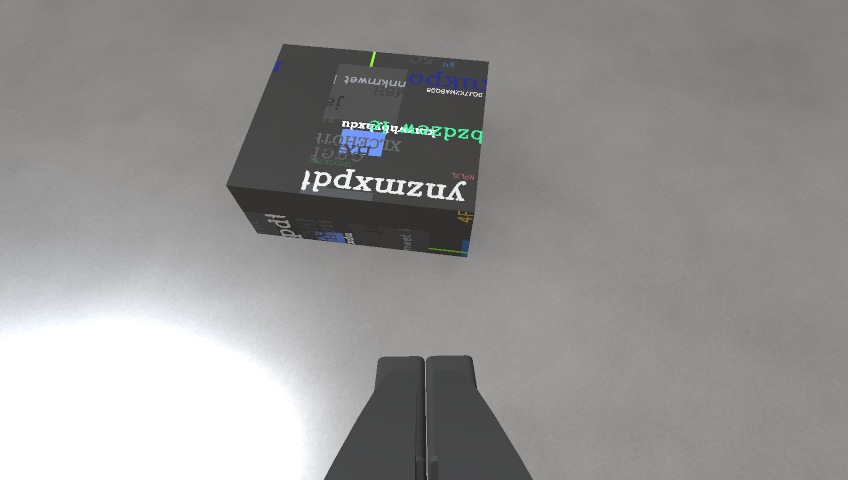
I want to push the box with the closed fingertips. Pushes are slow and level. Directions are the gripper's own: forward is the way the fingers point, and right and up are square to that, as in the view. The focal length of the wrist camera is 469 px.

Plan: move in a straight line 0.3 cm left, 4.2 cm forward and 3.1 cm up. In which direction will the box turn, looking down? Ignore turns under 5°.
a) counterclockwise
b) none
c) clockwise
a

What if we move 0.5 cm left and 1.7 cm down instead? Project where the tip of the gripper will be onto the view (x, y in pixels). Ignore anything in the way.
(403, 443)

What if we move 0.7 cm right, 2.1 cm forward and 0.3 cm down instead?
(450, 337)
